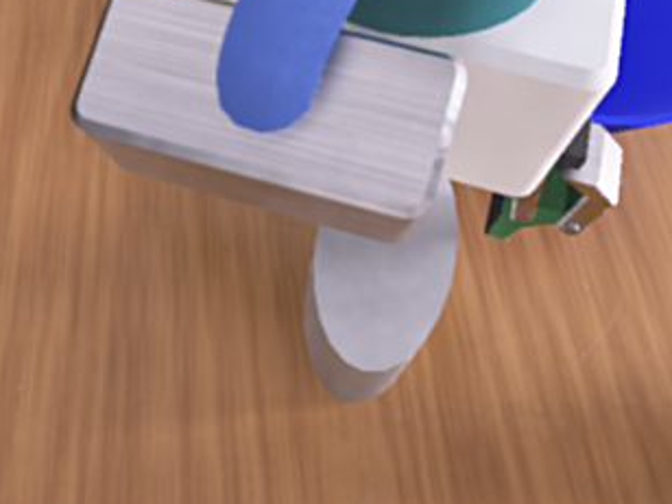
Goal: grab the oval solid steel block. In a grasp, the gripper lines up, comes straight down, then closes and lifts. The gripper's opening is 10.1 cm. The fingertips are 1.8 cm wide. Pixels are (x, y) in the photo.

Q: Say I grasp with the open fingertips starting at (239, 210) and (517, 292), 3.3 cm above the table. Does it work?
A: Yes.
